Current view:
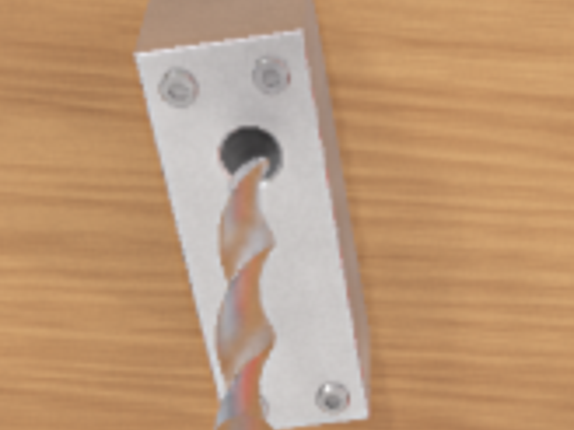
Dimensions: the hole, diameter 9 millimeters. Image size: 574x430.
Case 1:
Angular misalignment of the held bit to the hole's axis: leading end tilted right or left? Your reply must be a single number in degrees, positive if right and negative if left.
-4
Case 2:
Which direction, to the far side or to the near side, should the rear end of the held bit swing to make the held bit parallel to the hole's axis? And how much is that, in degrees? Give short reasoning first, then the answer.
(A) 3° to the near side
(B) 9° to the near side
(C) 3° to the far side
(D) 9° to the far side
If it were straight, the held bit would be seen about 26° from end-on
It's seen about 35° from end-on
Its rear end leans 35 - 26 = 9° to the far side, so its leading end points to the near side
So: B
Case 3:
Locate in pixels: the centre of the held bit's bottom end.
[247, 176]
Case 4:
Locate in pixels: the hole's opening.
[250, 157]
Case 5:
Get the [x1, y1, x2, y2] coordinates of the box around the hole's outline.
[220, 128, 280, 185]
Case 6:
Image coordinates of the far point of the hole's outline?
[246, 184]
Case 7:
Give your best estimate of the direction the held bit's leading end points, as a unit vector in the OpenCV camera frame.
[-0.05, -0.77, 0.64]
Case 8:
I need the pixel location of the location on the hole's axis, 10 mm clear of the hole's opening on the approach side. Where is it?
[246, 186]
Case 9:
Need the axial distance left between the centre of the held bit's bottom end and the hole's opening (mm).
6.6 mm
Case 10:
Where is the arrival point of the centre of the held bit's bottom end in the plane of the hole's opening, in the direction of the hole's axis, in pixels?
[250, 157]
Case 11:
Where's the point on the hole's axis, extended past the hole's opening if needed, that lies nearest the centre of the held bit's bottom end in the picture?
[248, 176]
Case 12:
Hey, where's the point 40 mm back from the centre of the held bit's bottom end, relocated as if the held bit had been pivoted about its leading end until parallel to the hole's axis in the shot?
[230, 314]
